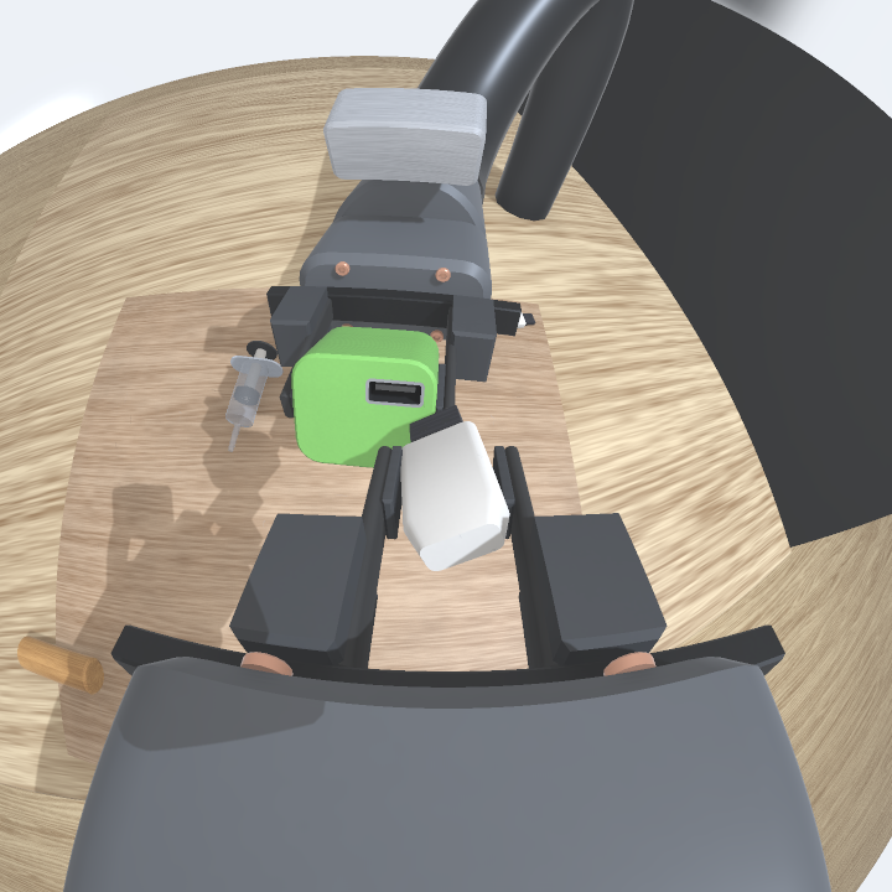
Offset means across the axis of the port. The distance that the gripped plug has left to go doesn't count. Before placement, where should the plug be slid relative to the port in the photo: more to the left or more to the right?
It should be slid more to the left.
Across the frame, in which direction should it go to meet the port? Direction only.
left
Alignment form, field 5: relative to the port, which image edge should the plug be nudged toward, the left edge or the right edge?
Left edge
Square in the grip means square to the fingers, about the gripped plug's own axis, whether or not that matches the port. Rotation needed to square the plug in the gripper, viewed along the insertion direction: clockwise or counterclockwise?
Clockwise
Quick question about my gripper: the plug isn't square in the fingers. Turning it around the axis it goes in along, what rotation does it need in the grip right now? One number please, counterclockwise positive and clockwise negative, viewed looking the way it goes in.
-21°
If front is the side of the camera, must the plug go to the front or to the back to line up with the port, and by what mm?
To the front, 4.0 mm.
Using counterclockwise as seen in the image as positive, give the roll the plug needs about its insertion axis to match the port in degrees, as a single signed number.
-27
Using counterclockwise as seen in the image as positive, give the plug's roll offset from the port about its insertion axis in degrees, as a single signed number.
27
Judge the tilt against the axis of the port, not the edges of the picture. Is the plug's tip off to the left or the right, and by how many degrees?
The left, 7°
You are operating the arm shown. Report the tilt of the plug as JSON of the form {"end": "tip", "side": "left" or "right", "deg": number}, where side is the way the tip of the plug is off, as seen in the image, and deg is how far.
{"end": "tip", "side": "left", "deg": 7}
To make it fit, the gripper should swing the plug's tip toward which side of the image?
Right
